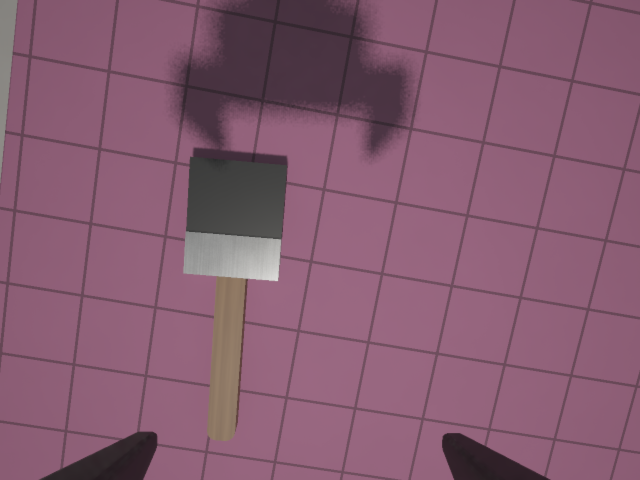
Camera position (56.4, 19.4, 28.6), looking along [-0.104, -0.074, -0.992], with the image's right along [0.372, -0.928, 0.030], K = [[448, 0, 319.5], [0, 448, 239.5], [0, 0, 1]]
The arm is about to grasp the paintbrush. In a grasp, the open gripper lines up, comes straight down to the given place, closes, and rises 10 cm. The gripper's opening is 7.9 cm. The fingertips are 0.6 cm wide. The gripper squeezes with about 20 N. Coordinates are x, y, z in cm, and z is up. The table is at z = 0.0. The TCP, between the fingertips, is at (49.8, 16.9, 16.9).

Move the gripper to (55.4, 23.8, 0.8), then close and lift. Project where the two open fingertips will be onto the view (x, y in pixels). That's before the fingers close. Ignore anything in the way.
(168, 171) and (298, 174)

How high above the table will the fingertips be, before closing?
0.8 cm

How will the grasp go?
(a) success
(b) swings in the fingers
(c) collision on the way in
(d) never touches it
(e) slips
a

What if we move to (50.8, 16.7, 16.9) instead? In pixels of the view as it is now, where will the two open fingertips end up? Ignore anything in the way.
(178, 411) and (464, 413)

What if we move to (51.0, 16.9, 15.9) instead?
(182, 384) and (447, 387)

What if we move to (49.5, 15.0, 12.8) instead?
(241, 402) and (453, 404)

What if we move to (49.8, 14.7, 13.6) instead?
(249, 408) and (471, 409)

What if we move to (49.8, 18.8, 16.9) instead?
(92, 417) and (381, 419)

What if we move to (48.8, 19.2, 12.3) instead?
(132, 372) and (342, 374)

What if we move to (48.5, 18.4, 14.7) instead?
(126, 420) and (367, 421)
